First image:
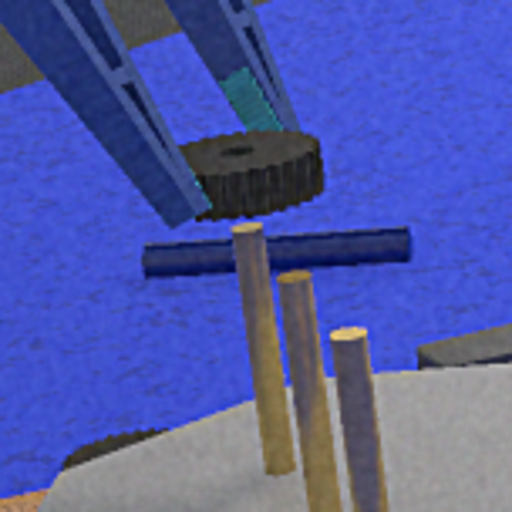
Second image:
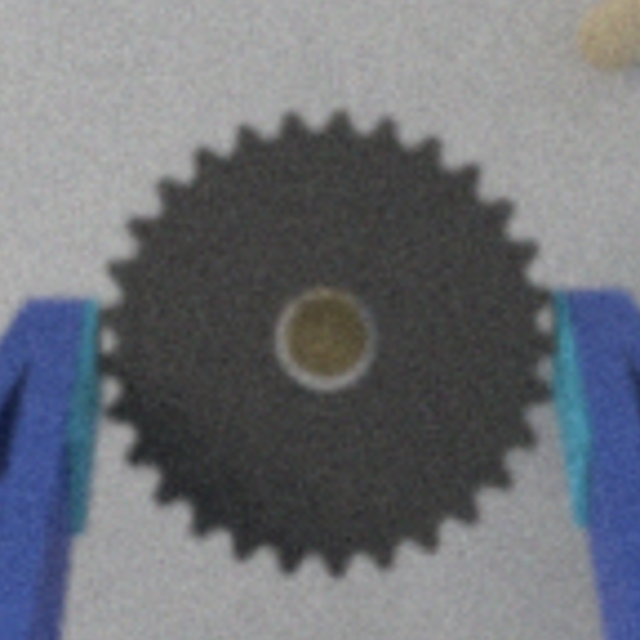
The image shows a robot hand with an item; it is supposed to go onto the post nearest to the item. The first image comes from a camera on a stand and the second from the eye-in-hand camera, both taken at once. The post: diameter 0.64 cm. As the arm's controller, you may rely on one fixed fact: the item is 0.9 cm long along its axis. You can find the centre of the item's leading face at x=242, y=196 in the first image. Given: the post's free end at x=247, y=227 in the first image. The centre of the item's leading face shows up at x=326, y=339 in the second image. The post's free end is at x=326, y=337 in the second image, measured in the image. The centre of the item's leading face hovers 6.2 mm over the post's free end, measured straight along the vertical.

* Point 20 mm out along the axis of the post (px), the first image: x=233, y=129
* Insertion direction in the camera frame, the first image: [0.11, 0.96, 0.28]
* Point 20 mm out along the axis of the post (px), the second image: x=326, y=345
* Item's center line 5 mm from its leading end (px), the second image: x=326, y=341
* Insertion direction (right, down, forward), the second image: [0.01, 0.03, 1.00]
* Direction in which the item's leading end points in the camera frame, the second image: [0.01, 0.03, 1.00]
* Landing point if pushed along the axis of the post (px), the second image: x=326, y=337
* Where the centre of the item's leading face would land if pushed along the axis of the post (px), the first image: x=247, y=227

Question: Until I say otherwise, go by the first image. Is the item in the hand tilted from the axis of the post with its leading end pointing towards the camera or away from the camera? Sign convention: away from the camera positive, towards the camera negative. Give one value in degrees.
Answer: 0
